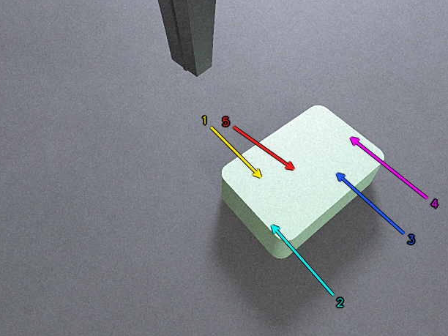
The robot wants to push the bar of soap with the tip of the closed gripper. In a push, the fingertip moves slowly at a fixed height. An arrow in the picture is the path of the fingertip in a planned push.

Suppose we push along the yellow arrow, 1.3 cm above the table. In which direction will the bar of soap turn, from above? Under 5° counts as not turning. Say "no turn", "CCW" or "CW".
CCW
